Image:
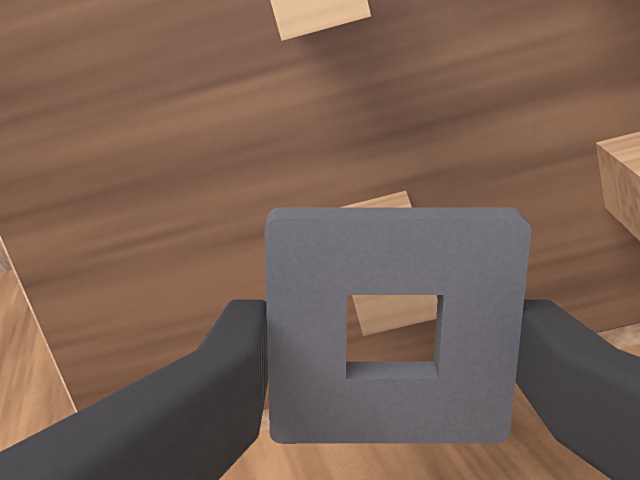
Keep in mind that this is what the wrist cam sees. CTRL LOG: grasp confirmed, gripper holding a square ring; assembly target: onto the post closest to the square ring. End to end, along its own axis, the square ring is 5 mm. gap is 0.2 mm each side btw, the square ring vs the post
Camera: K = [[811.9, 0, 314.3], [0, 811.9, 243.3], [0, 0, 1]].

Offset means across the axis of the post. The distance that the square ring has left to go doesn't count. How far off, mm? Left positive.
1.4 mm

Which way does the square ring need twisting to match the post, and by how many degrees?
Counterclockwise, 15°

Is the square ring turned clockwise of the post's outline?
Yes.

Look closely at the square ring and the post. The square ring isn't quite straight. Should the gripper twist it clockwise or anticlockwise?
anticlockwise
